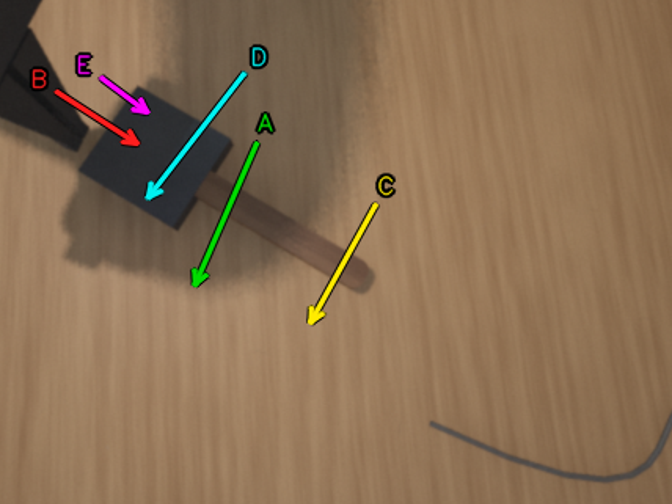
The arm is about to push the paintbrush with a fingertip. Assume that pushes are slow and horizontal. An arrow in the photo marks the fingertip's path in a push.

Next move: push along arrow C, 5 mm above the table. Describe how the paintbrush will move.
It slides, and turns clockwise by about 25° (seen from above).
